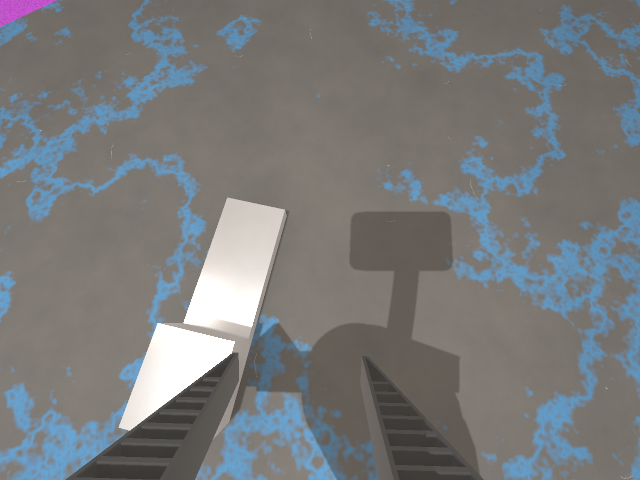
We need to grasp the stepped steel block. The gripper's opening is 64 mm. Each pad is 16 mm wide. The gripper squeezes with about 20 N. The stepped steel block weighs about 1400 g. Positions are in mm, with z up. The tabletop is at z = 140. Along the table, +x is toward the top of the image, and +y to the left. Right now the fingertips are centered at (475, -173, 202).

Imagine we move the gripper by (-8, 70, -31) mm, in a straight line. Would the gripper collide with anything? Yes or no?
Yes

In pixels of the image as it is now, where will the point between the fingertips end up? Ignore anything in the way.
(190, 374)

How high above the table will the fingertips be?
30 mm

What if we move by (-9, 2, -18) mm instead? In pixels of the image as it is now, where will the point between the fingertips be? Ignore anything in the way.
(298, 380)

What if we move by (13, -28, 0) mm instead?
(352, 341)

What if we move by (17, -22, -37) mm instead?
(336, 332)

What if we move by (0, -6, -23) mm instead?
(312, 362)

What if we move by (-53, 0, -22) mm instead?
(300, 468)
